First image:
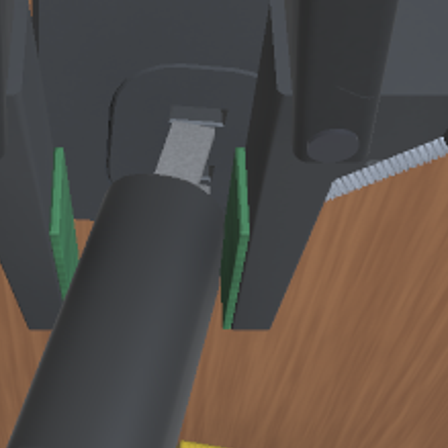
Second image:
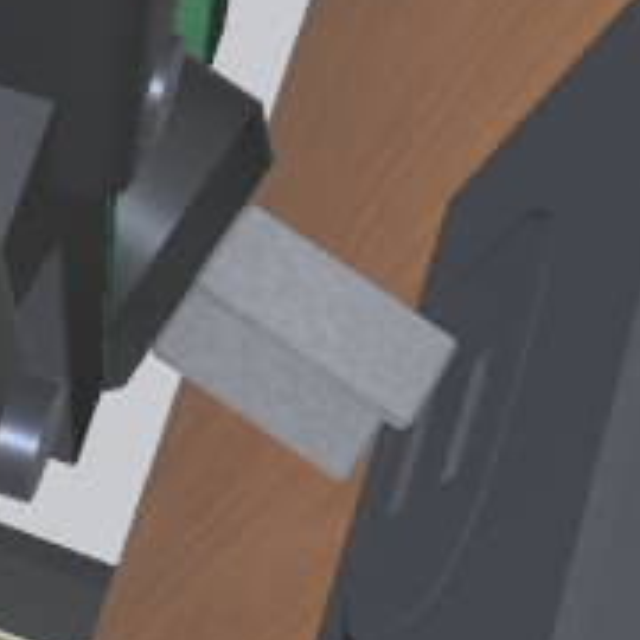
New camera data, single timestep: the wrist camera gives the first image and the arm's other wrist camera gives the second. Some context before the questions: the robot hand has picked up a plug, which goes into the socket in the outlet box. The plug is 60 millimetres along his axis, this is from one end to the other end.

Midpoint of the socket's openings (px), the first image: [192, 144]
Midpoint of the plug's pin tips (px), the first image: [192, 156]
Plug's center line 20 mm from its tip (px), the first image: [160, 256]
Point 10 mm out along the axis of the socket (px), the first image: [193, 194]
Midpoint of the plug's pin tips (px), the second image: [400, 417]
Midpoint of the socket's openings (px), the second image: [438, 433]
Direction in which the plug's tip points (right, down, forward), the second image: [0.83, 0.55, -0.10]
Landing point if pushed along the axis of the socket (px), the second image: [440, 432]
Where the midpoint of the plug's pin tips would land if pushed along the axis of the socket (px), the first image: [192, 143]
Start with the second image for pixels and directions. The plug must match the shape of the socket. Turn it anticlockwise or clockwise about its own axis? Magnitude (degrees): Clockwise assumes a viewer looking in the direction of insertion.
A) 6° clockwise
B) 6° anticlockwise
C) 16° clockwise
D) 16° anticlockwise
A
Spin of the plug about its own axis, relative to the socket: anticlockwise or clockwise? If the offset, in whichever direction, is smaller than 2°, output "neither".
Anticlockwise
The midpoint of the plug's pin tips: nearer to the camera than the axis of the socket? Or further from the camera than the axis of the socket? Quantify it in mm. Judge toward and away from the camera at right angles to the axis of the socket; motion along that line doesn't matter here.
Nearer, 0.3 mm
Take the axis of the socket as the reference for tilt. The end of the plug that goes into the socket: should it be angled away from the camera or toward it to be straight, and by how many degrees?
Away from the camera, 3°
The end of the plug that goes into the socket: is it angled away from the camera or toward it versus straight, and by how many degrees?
Toward the camera, 3°
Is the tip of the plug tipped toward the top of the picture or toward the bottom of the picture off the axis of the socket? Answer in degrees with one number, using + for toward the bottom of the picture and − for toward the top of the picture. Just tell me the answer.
14
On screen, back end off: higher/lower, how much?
Higher, 14°
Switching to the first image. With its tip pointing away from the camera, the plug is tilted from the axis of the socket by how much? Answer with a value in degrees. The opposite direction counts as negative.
3
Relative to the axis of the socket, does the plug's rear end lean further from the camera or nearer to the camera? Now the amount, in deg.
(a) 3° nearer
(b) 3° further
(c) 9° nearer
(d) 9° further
a
